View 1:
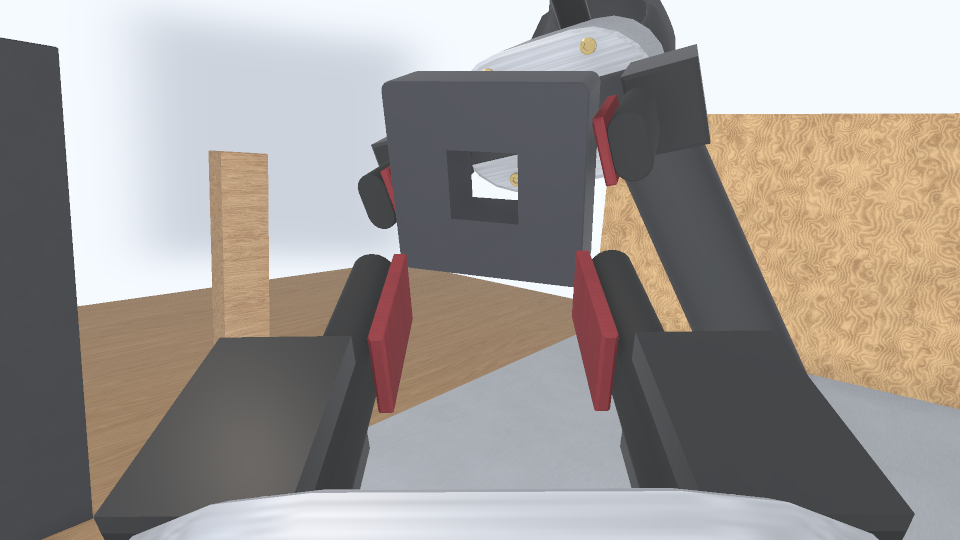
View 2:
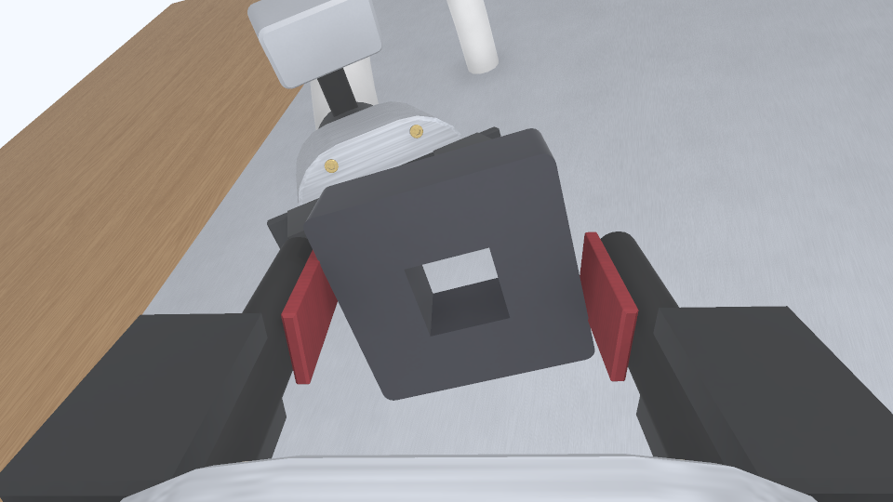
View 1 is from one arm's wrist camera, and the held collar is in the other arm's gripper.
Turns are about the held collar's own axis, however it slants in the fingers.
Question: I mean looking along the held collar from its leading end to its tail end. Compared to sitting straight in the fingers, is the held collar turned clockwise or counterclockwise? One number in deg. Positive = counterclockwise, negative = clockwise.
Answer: -15
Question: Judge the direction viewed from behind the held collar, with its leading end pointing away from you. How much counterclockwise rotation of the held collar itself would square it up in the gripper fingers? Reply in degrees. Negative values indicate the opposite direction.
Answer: -15
